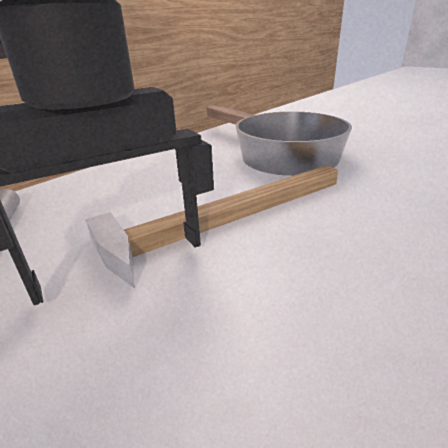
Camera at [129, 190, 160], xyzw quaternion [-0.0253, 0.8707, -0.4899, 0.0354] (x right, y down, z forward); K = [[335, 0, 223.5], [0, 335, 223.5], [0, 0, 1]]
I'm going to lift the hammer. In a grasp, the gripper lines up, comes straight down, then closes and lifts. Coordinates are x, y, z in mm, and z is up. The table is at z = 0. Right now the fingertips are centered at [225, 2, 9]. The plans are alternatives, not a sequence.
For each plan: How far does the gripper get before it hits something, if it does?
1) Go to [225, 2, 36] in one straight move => All the way
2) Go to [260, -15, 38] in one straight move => All the way
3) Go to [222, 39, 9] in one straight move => All the way
